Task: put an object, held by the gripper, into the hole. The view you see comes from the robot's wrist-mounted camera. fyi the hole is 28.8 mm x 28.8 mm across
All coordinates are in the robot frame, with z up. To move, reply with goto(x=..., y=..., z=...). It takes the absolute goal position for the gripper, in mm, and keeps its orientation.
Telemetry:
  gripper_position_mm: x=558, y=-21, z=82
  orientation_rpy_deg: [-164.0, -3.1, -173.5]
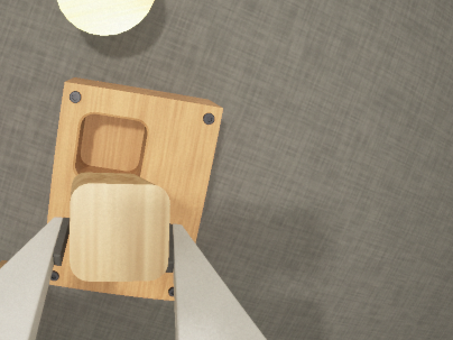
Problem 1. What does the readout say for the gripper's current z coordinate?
82

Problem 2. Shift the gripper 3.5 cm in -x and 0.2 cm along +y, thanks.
goto(x=523, y=-19, z=82)
